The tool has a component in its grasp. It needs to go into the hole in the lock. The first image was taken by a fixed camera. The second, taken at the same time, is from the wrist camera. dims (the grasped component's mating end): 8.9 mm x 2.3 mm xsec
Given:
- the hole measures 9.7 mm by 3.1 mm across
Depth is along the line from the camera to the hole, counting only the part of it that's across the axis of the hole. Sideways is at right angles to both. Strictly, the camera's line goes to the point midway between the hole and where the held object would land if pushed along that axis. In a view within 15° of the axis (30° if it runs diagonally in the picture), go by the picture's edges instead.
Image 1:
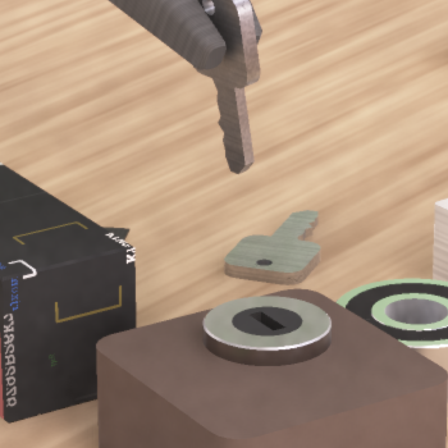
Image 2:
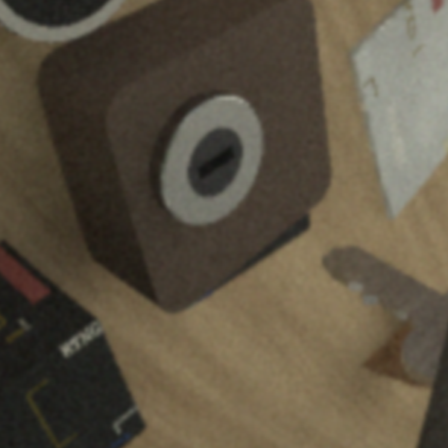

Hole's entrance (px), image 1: [267, 321]
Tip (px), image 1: [238, 170]
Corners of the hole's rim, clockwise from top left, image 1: [248, 314], [261, 311], [285, 327], [273, 330]
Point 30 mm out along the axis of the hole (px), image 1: [267, 188]
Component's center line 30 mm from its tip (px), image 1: [219, 36]
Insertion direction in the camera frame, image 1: [0.02, 0.91, 0.41]
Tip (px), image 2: [327, 257]
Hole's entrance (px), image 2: [216, 162]
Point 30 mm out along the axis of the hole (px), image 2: [334, 218]
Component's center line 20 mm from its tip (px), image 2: [424, 314]
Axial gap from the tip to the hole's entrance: 32.7 mm
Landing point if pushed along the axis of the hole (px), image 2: [197, 190]
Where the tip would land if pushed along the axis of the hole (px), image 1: [239, 314]

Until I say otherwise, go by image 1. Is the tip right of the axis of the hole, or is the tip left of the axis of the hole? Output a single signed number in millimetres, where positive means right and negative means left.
-5.9

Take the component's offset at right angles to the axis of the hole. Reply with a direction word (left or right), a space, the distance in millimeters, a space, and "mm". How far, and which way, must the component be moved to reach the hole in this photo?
right 5.9 mm

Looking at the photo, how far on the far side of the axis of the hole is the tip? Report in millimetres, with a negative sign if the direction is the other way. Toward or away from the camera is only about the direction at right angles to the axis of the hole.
3.2

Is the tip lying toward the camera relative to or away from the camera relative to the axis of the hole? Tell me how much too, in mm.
Away, 3.2 mm

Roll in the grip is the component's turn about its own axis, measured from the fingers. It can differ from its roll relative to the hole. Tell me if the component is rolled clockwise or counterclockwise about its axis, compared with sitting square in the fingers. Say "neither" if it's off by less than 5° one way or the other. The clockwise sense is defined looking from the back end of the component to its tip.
neither

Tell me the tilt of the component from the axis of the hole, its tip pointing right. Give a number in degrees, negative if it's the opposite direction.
7

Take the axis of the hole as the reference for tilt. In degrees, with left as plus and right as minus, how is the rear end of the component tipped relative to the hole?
+7°

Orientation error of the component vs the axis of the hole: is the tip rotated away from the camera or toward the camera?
Away

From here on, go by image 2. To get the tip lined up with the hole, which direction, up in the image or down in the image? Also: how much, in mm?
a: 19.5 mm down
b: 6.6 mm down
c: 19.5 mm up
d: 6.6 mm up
d

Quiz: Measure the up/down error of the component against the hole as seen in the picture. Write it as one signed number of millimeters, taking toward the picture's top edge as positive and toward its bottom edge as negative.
-6.6 mm
